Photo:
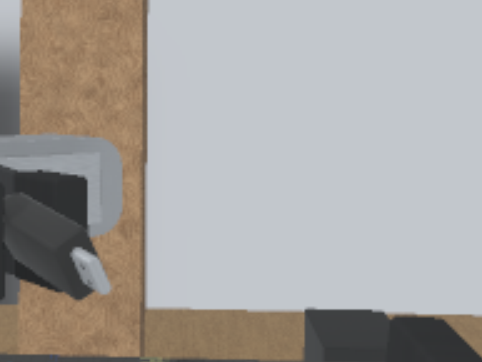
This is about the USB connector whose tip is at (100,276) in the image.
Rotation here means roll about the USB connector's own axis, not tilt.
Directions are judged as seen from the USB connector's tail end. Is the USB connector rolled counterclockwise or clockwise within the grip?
Clockwise
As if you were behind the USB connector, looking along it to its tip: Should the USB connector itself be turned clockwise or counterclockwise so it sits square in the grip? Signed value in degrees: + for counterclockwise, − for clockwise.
28.6
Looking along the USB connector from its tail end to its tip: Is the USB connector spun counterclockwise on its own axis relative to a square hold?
No
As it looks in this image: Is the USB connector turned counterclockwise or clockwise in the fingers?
Counterclockwise
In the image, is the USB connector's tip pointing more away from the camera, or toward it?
Toward
